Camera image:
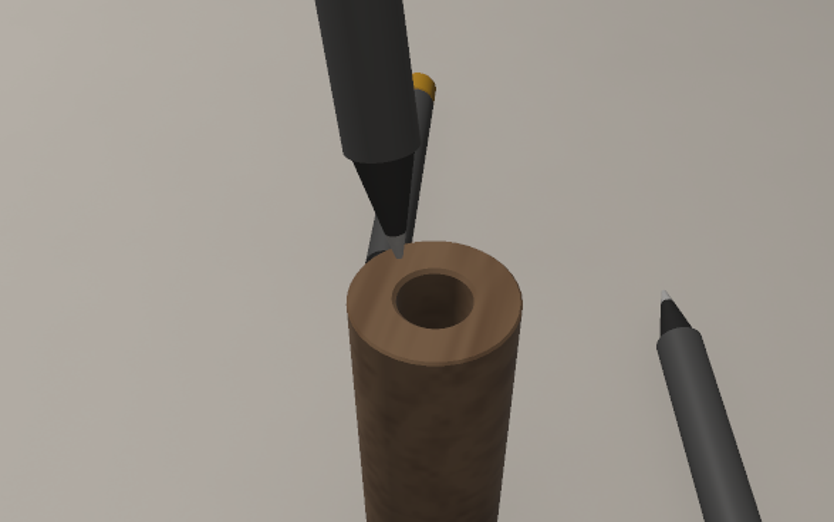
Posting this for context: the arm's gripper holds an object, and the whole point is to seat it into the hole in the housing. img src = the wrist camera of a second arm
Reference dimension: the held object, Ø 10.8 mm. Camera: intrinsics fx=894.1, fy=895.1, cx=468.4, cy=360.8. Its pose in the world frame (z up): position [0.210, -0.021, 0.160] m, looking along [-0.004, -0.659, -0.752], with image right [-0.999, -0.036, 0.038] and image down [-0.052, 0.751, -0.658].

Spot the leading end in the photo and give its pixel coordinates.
(399, 257)
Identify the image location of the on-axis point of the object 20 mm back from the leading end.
(379, 128)
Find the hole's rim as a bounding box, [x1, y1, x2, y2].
[396, 271, 473, 325]
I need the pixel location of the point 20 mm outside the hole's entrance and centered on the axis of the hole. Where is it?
(436, 194)
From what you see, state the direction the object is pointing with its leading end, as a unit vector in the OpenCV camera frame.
[0.09, 0.80, 0.59]
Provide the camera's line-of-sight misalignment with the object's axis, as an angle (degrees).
61
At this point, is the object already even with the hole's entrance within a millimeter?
No
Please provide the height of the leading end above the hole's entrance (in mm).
7.6
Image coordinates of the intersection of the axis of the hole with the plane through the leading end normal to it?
(435, 260)
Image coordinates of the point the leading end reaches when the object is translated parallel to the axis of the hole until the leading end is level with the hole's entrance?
(400, 294)
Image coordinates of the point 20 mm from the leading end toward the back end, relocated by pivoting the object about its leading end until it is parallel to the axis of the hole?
(396, 143)
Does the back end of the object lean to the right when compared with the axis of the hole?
No
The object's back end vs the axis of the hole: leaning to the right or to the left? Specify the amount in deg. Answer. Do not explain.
7° left
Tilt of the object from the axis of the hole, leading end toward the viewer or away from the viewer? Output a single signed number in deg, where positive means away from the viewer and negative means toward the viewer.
-13
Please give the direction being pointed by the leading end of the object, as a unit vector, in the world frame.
[-0.14, 0.21, -0.97]
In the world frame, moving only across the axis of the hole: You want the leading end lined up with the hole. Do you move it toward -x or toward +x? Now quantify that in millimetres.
5.4 mm -x
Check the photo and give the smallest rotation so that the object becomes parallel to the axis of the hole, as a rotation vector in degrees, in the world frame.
[-12, -8, 0]
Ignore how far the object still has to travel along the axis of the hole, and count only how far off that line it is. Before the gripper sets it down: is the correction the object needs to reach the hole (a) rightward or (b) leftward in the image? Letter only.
a
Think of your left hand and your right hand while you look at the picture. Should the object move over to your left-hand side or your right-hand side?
It should move over to the right-hand side.
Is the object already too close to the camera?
No
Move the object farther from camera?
No
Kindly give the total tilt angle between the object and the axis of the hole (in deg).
15
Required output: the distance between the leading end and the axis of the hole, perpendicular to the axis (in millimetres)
5.4
